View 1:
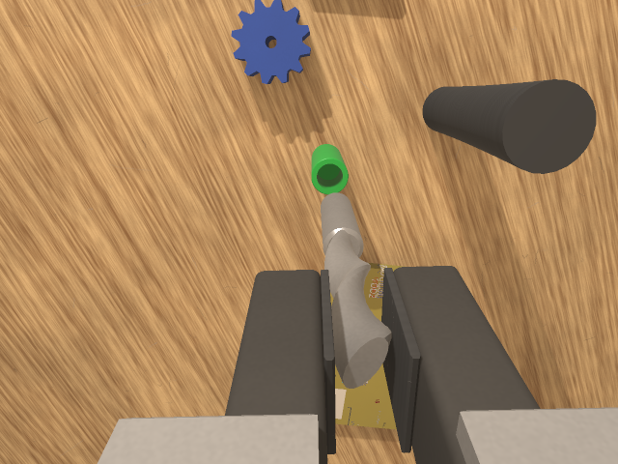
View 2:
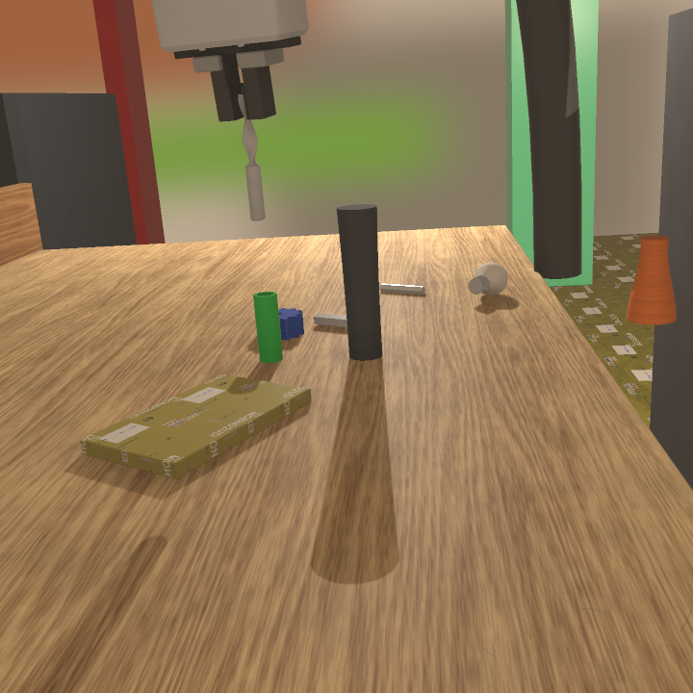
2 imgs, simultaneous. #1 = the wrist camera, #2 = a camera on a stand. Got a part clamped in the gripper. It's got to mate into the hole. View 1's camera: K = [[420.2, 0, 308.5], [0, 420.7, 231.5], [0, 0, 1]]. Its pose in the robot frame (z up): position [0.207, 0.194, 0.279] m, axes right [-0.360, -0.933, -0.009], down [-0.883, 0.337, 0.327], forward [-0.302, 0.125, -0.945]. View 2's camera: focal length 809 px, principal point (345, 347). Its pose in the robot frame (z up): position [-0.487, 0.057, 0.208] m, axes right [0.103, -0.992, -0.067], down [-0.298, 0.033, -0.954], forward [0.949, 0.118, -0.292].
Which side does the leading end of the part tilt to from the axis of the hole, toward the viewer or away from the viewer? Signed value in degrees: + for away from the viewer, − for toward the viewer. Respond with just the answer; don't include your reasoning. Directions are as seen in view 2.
+0.4
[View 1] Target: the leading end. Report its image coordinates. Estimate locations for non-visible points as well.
(335, 206)
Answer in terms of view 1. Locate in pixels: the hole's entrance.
(329, 176)
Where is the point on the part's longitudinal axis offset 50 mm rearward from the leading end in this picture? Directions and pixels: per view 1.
(345, 256)
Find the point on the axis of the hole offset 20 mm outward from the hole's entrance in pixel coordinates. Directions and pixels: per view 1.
(331, 185)
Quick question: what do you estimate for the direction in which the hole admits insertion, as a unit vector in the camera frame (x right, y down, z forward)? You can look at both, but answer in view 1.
[0.01, -0.33, 0.95]
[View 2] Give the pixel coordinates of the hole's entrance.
(264, 294)
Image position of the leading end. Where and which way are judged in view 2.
(258, 219)
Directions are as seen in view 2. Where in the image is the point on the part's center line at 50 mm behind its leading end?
(251, 157)
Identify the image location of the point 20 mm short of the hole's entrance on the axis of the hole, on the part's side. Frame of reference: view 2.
(262, 270)
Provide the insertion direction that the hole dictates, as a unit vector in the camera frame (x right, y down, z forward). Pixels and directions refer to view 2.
[0.07, 0.95, 0.29]
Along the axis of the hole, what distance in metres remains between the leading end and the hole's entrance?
0.0618 m
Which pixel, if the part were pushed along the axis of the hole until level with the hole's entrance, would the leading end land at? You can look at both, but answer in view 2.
(265, 293)
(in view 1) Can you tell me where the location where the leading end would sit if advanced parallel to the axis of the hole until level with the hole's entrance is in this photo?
(329, 175)
